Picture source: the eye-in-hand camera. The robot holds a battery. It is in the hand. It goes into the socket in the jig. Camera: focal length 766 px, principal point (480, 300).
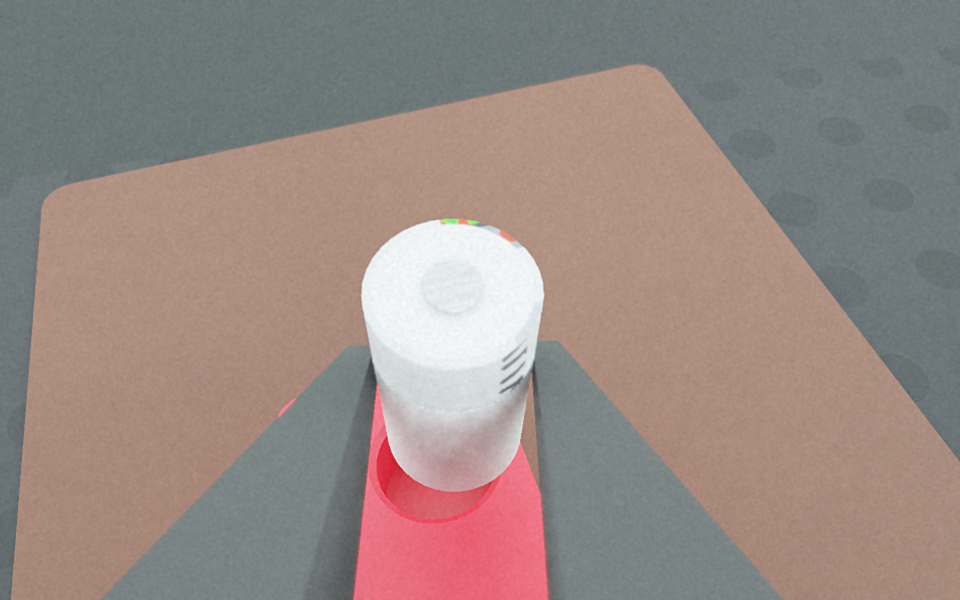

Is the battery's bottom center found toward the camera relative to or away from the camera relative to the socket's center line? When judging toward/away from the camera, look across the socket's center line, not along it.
Toward
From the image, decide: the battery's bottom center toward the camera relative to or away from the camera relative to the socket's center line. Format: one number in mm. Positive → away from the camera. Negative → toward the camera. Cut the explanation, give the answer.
-6.8
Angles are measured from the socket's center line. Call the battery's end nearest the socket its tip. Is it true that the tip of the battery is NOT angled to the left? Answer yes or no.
no
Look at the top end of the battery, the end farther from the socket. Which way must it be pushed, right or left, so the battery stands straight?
Left
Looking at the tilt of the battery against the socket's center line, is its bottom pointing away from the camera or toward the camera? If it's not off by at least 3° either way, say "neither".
Away
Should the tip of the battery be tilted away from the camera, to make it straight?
No
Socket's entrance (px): (435, 458)
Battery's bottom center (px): (454, 427)
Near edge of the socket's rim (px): (443, 515)
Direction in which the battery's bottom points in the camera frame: [-0.02, 0.55, 0.83]
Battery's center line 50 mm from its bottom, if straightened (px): (440, 302)
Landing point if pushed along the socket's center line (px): (460, 477)
